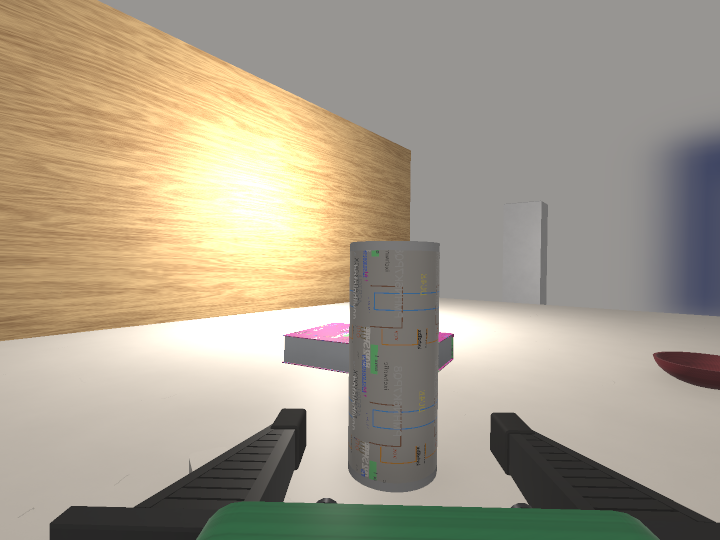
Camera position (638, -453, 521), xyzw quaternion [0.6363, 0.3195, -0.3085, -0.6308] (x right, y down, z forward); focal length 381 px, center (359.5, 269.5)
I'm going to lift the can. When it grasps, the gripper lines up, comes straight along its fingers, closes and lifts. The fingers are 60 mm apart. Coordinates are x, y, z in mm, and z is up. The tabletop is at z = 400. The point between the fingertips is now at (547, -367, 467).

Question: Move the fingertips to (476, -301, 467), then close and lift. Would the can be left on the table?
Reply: No

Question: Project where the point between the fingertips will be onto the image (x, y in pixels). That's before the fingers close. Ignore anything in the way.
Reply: (396, 358)

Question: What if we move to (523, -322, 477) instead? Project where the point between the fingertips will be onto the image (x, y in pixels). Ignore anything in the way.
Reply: (435, 364)

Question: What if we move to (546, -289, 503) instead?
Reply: (524, 306)

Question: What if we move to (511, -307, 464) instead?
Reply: (437, 381)

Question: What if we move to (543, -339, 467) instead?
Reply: (445, 407)

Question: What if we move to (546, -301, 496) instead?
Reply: (508, 323)

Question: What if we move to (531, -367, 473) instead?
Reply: (367, 396)

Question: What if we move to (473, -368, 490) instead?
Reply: (290, 328)

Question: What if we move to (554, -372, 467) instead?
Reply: (403, 441)
